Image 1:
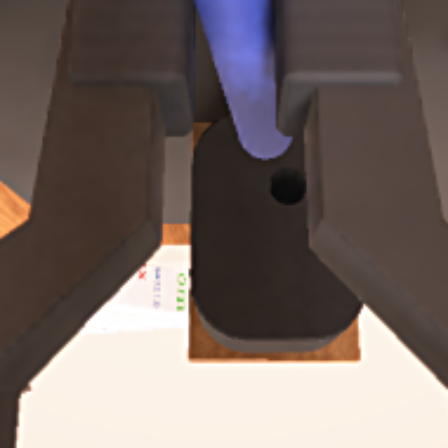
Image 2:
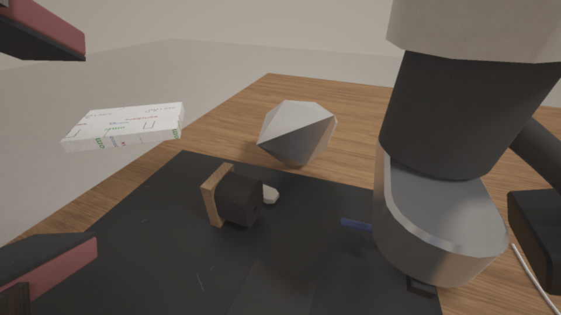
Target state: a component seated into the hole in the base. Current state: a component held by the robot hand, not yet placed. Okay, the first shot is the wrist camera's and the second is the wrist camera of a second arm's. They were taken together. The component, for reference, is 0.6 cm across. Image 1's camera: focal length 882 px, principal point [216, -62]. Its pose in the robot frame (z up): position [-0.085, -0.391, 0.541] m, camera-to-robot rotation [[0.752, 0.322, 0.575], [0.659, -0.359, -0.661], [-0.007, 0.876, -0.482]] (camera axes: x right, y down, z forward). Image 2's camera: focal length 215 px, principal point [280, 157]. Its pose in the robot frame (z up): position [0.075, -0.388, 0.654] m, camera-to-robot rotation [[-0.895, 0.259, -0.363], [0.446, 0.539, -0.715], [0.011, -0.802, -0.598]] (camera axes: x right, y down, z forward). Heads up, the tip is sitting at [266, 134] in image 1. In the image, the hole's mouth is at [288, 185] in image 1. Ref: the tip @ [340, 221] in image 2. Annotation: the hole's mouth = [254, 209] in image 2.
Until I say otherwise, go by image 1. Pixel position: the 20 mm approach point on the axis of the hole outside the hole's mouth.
[294, 158]
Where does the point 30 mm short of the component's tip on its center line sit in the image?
[240, 25]
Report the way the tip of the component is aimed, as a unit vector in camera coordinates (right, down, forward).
[0.12, 0.49, 0.86]
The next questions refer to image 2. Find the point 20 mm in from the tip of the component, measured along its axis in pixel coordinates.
[367, 227]
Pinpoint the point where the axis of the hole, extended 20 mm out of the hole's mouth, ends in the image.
[275, 216]
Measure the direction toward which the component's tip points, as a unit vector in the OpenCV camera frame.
[-0.96, -0.18, 0.20]
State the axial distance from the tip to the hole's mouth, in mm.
72.8 mm
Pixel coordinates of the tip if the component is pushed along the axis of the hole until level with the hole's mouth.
[257, 196]
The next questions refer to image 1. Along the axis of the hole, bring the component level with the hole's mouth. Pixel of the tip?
[254, 247]
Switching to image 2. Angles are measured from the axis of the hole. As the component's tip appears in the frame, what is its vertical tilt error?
Tip tilted down
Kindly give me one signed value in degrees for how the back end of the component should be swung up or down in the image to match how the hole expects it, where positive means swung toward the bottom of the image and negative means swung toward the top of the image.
+4°
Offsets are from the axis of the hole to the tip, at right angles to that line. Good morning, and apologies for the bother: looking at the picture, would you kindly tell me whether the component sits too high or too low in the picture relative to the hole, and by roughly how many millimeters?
Too high, by 12.1 mm
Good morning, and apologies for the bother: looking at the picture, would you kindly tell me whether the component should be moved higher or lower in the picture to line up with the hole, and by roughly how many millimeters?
Lower, by 12.1 mm
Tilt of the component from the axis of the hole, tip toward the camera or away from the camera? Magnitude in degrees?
Toward, 4 degrees
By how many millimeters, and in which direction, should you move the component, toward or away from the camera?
4.9 mm away from the camera
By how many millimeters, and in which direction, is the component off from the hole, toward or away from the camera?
4.9 mm toward the camera
